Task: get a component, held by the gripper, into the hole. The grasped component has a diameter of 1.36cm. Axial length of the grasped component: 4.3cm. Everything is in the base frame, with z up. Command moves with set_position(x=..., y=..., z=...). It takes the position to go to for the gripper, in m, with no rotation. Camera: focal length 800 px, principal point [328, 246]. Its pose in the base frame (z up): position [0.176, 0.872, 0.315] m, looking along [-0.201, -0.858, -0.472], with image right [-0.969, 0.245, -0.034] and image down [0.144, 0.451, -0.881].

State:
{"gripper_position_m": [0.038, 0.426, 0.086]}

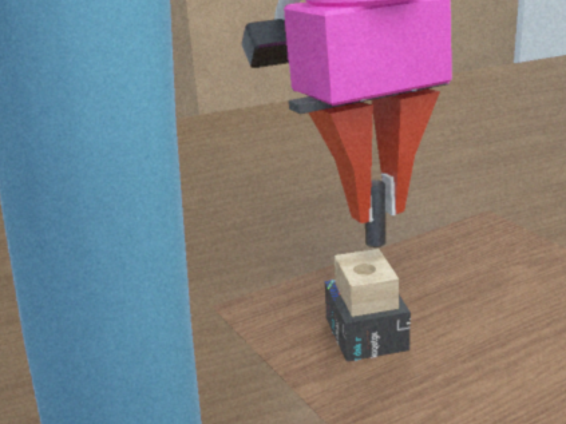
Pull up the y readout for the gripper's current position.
0.426 m
